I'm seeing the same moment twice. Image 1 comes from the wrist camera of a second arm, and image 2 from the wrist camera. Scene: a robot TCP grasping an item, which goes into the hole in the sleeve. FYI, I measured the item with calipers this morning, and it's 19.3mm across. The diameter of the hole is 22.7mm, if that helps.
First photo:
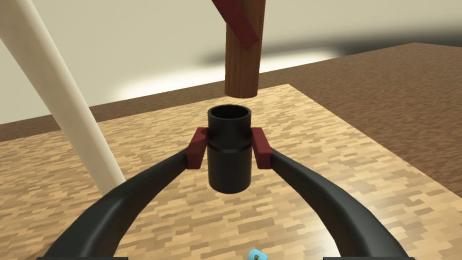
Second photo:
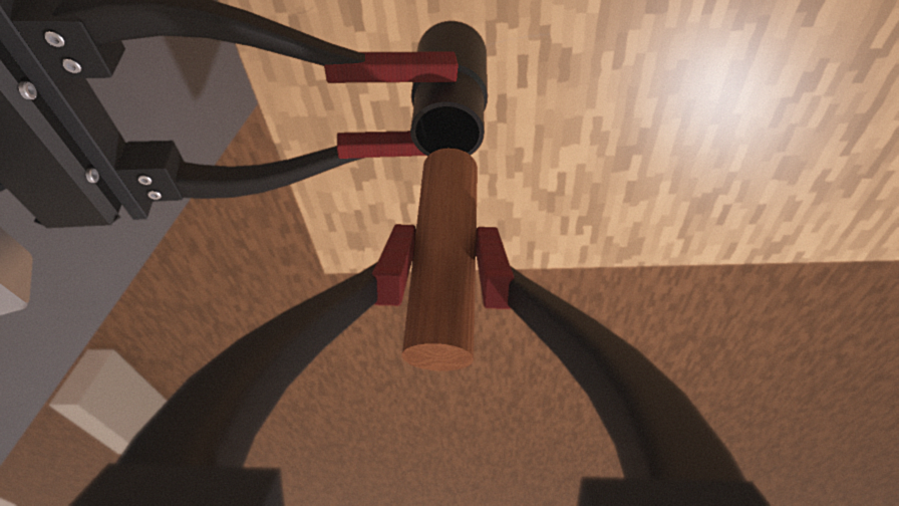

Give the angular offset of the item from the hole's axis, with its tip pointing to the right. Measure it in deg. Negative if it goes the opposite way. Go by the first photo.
-2

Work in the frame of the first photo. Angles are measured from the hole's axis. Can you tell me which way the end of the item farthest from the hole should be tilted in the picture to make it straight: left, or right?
Left

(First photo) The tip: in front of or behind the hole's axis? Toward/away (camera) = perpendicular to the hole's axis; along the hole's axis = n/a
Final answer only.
Behind

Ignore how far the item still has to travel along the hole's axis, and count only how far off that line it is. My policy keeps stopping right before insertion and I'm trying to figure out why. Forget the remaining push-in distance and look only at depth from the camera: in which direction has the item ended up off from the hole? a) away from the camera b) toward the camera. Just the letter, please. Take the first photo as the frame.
a

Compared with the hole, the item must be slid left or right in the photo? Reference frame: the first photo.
Left

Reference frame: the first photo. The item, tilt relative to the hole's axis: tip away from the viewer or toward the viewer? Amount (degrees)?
Away, 1 degree
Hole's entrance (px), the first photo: (229, 111)
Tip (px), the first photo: (240, 93)
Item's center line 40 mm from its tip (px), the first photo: (245, 17)
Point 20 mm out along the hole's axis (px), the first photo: (229, 78)
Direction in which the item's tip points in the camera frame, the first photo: [-0.04, 0.89, 0.45]
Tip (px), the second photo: (450, 168)
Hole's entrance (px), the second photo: (447, 133)
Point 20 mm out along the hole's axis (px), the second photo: (445, 173)
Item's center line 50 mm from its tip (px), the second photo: (442, 292)
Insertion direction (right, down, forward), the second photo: [0.03, -0.81, 0.59]
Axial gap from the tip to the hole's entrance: 10.6 mm
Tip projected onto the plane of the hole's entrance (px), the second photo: (451, 148)
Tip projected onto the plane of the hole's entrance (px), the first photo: (240, 110)
